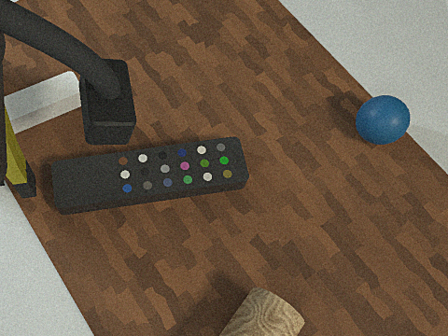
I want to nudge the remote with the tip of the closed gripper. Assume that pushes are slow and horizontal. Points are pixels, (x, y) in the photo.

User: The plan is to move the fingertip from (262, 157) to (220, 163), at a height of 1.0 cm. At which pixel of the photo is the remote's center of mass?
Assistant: (150, 175)

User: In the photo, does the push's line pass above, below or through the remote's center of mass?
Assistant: Through it

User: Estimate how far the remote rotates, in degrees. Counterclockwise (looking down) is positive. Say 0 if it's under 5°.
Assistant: 0
